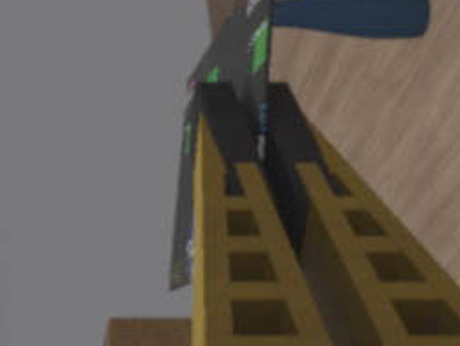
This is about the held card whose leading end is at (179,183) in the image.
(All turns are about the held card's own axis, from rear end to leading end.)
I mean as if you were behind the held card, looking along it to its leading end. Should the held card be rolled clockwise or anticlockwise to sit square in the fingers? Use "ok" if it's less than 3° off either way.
Anticlockwise
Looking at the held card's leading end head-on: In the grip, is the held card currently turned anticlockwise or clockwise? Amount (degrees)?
7° anticlockwise
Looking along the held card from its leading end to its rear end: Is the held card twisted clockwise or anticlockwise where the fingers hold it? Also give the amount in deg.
7° anticlockwise
